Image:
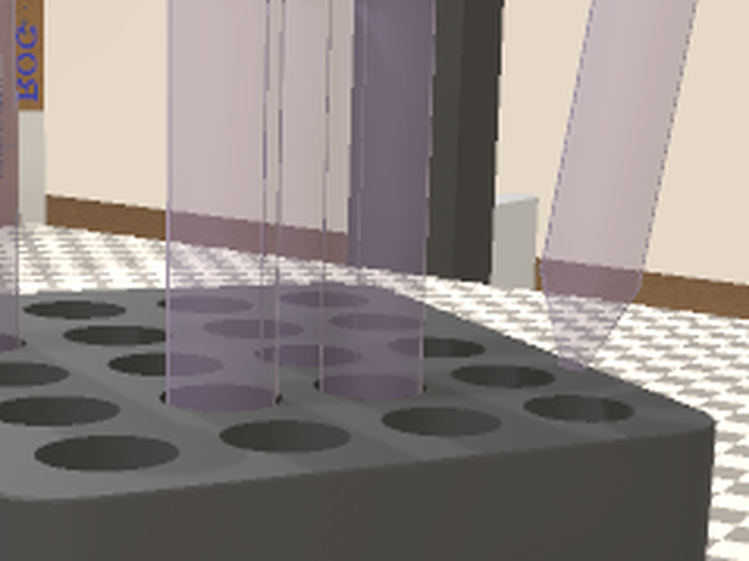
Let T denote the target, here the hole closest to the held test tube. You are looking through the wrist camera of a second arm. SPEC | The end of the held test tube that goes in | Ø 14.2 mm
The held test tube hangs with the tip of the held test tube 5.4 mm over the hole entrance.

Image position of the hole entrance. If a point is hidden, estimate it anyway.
(579, 408)
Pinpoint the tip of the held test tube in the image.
(572, 367)
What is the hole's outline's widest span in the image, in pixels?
113
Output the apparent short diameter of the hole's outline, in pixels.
26
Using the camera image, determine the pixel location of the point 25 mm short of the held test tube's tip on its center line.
(606, 194)
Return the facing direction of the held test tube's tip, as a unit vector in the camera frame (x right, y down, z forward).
[-0.21, 0.97, 0.14]
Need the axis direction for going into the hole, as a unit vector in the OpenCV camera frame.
[-0.08, 0.97, 0.21]
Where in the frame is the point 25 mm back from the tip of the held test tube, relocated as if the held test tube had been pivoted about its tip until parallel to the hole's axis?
(583, 191)
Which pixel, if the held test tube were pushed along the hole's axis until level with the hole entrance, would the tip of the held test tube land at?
(570, 404)
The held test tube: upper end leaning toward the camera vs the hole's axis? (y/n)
no
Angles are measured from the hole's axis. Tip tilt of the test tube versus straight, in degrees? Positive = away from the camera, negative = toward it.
-3°
